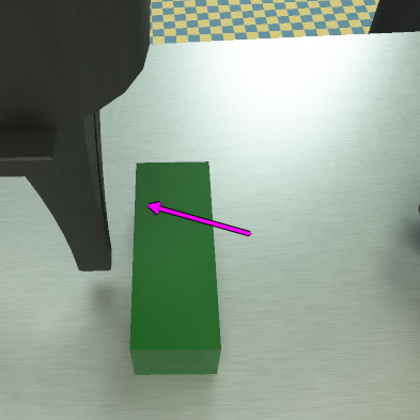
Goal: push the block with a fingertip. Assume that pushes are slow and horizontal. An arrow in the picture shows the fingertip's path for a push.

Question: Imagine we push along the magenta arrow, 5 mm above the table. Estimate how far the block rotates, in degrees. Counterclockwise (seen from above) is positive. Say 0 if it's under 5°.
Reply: 35
